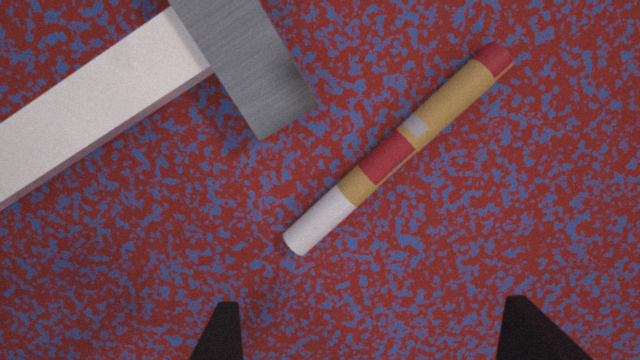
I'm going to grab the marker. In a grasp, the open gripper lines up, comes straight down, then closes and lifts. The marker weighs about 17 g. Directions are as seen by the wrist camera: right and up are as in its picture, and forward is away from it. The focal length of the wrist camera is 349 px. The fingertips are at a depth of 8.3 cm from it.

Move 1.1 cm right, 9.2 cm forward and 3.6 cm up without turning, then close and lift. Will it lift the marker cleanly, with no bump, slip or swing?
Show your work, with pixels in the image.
Open fingertips: [304, 183] and [427, 181]
Their height above the table: 1.4 cm
Way in: clear.
The fingers overlap it by 0.2 cm from their tips.
They meet a corner or a slope.
That's too steep for friction to hold.
Answer: No

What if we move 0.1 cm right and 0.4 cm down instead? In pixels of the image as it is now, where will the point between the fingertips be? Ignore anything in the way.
[376, 348]

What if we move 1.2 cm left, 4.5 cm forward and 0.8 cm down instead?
[320, 303]

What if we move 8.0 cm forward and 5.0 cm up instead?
[346, 152]

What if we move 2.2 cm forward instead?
[360, 301]

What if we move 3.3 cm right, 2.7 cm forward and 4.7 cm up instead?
[463, 146]

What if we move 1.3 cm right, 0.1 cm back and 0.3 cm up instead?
[425, 322]

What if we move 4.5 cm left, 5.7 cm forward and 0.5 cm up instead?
[239, 258]
